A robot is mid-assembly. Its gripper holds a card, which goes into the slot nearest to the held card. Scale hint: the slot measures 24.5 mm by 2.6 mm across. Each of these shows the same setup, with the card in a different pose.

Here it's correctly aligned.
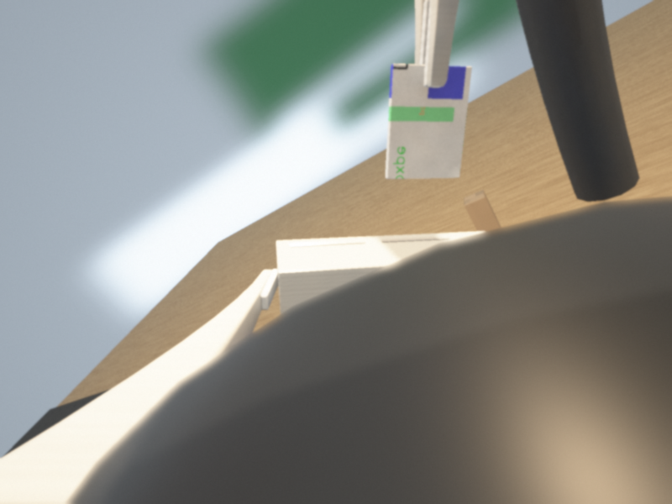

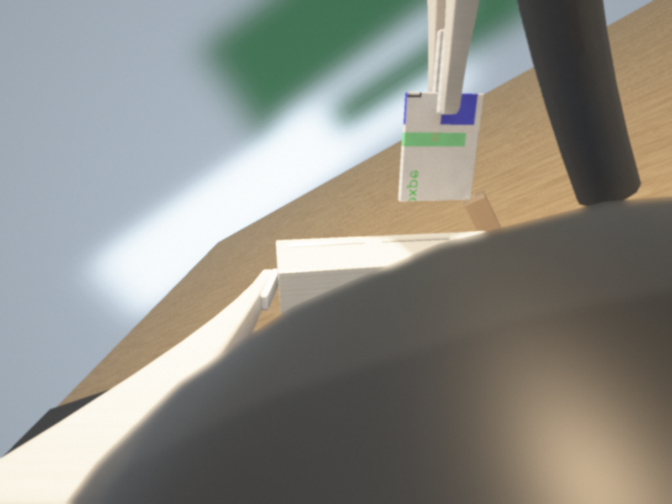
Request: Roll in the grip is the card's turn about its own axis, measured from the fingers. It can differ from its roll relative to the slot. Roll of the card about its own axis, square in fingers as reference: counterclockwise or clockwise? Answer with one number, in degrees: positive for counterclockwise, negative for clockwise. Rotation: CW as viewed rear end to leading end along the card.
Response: 0
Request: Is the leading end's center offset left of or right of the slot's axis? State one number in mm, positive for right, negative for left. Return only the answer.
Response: 4
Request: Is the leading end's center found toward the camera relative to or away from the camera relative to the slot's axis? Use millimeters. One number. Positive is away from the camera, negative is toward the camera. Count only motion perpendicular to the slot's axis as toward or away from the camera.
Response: 2
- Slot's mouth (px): (417, 239)
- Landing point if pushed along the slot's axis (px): (430, 238)
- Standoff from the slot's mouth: 13 mm

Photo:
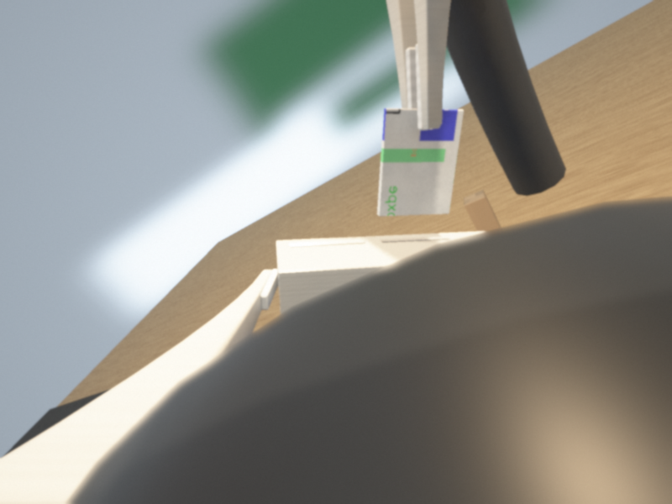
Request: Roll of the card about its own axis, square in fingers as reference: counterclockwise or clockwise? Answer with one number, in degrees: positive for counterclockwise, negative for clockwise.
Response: -10
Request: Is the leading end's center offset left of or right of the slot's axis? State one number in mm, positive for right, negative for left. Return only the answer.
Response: -2
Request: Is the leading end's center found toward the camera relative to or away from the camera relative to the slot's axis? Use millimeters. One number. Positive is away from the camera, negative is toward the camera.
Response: -1
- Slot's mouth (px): (417, 239)
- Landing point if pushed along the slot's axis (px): (411, 239)
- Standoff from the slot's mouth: 9 mm

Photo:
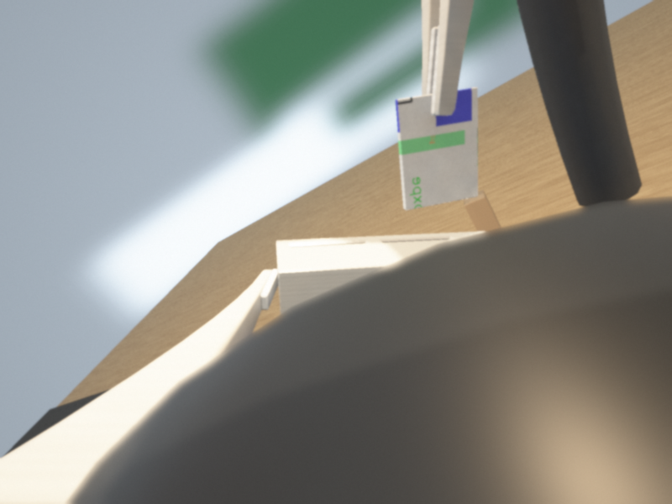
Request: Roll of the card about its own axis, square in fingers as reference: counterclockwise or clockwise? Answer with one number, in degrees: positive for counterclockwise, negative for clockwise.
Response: 0
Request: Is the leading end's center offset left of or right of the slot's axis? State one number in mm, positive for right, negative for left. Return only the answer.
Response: 6
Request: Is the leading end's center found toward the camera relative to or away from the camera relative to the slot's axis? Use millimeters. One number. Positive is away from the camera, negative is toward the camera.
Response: -2
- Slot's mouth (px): (417, 239)
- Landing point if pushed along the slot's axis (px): (436, 242)
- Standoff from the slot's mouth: 13 mm

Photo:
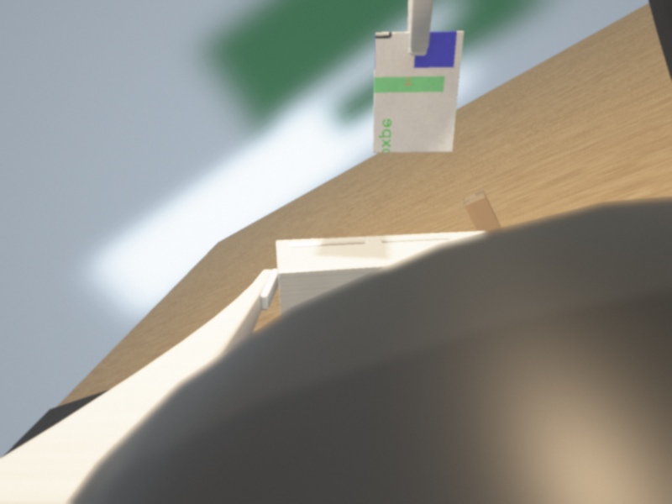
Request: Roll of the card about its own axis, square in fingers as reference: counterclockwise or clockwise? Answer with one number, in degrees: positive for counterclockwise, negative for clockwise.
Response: 4
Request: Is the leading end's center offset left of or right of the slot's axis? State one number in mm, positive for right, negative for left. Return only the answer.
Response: -4
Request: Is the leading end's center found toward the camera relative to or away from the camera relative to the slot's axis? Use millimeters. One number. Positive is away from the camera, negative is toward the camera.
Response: -2
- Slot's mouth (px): (417, 239)
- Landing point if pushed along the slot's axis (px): (405, 240)
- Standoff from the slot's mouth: 28 mm

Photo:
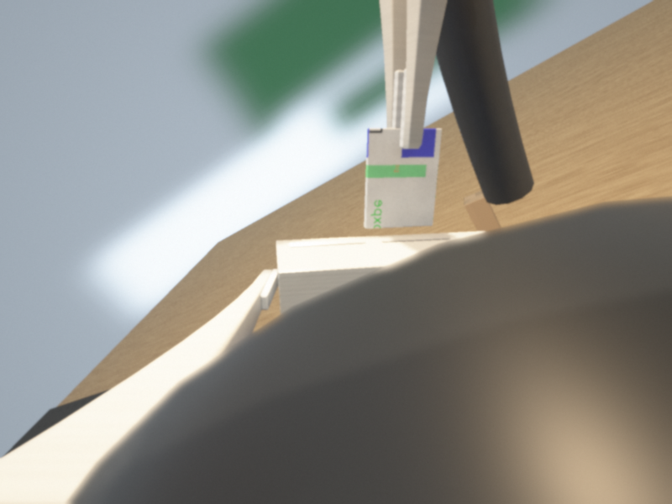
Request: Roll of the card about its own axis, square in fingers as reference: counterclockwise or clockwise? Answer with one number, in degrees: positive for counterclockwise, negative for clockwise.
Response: -13
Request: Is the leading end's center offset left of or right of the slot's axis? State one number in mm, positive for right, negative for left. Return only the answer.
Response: -7
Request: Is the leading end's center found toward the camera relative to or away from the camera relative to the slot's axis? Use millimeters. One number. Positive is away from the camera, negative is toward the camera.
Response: 4
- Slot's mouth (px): (417, 239)
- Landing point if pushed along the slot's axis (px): (398, 235)
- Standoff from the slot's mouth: 3 mm

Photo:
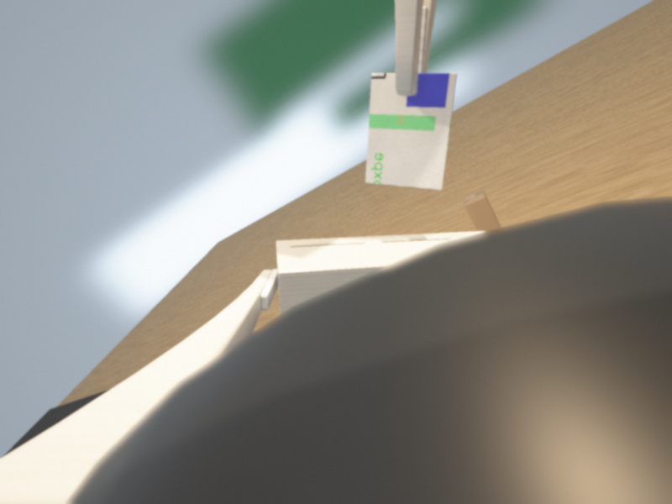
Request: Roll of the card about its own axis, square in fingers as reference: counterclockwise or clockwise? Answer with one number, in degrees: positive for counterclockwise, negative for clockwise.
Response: 8
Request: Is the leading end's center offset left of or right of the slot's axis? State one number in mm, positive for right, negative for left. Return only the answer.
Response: -6
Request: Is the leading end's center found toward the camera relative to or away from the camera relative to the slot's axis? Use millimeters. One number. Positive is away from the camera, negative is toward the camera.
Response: -3
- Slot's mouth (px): (417, 239)
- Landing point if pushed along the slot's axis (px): (399, 240)
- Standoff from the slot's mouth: 18 mm

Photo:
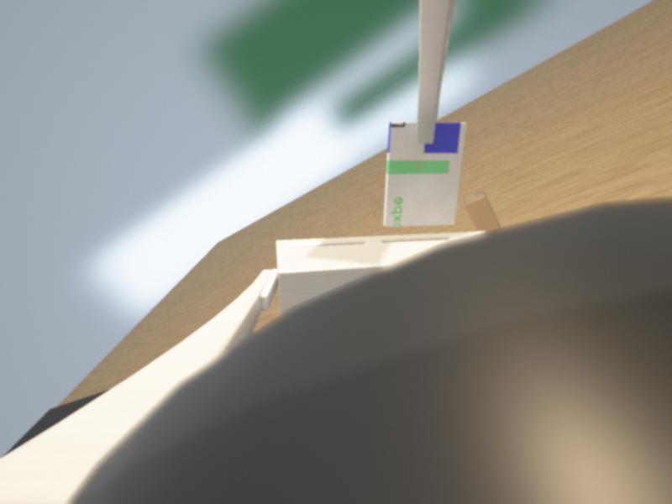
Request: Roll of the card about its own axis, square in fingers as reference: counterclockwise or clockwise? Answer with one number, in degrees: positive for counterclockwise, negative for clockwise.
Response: 27
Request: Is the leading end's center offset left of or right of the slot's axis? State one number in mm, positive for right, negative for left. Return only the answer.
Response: 0
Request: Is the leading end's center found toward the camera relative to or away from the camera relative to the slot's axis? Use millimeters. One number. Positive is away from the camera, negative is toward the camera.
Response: 0
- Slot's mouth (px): (417, 239)
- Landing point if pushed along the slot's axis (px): (417, 239)
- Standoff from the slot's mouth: 5 mm
